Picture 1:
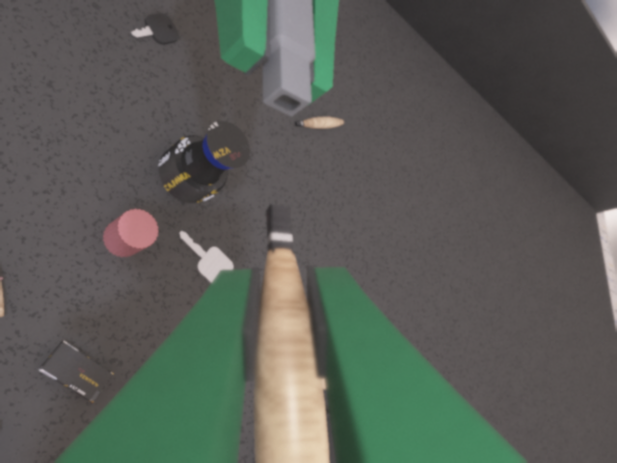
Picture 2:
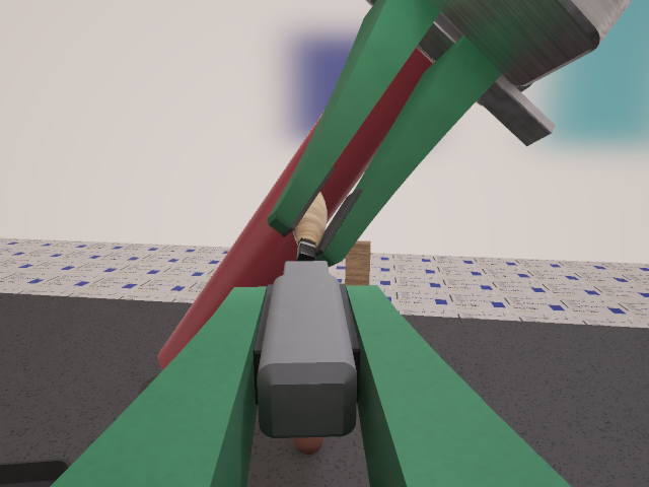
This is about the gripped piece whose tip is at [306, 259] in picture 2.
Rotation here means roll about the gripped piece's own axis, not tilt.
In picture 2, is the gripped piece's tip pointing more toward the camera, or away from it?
toward
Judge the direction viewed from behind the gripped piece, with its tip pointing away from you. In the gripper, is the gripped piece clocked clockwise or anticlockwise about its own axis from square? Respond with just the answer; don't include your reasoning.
clockwise
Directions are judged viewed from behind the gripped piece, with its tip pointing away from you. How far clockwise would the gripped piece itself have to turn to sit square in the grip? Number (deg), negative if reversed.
-19.8
